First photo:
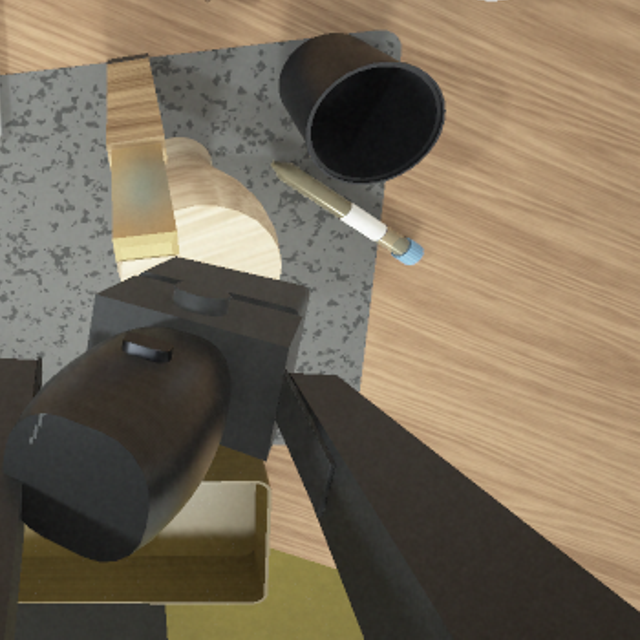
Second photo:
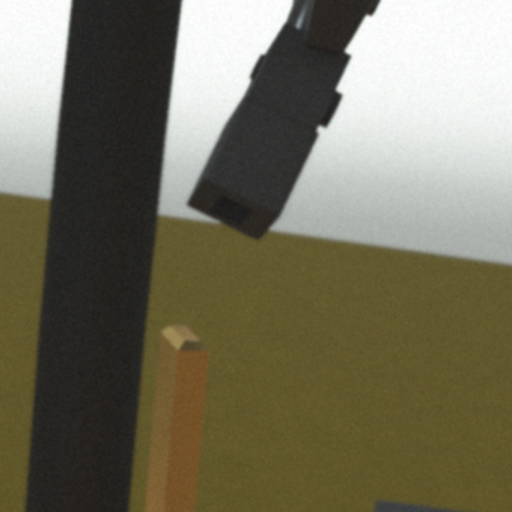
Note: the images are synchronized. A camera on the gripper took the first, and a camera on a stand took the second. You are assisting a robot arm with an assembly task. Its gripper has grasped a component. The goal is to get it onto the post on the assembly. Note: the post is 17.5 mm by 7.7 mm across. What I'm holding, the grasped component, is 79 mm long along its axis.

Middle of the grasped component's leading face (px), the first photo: (230, 314)
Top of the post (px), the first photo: (146, 250)
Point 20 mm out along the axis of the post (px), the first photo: (150, 296)
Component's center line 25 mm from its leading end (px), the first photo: (201, 345)
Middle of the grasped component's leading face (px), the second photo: (231, 210)
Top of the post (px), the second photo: (185, 333)
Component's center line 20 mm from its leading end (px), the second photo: (268, 135)
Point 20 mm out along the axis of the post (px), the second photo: (192, 252)
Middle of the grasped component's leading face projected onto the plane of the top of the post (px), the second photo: (218, 351)
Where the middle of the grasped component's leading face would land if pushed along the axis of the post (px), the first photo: (207, 231)
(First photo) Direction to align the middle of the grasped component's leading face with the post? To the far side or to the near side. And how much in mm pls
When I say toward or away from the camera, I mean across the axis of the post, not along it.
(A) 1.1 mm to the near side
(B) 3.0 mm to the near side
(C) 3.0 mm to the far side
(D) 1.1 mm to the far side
C
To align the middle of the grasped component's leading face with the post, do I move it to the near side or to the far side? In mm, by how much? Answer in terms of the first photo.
3.0 mm to the far side
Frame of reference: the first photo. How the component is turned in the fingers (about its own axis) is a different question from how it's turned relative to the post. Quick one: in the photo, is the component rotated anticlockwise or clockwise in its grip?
It's rotated clockwise in its grip.
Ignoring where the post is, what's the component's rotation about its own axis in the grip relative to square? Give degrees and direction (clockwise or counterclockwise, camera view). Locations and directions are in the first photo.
6.1° clockwise
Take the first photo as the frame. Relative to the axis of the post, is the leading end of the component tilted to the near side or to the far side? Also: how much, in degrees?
28.8° to the far side
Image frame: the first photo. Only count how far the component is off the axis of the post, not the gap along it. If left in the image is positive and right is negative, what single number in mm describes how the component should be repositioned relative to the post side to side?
+16.7 mm
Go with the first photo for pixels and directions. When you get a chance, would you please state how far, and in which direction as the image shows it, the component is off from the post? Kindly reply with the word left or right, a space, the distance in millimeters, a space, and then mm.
right 16.7 mm
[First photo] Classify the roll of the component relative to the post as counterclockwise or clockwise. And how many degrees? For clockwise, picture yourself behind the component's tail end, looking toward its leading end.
12.6° clockwise
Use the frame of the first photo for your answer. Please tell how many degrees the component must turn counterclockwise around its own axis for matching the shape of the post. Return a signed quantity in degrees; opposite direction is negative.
12.6
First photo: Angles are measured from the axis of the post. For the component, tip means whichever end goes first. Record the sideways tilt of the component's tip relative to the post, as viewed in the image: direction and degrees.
Right, 16.9°
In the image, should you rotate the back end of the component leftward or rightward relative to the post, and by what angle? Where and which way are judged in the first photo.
Rightward, 16.9°
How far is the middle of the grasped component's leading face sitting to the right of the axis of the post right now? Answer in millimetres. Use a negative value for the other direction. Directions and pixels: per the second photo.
8.2
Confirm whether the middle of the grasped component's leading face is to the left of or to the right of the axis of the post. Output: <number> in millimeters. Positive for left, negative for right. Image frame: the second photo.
-8.2
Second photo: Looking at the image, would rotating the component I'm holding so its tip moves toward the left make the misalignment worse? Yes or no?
Yes
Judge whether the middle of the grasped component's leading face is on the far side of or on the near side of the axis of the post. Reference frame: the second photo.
Near side
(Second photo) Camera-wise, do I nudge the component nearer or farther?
farther
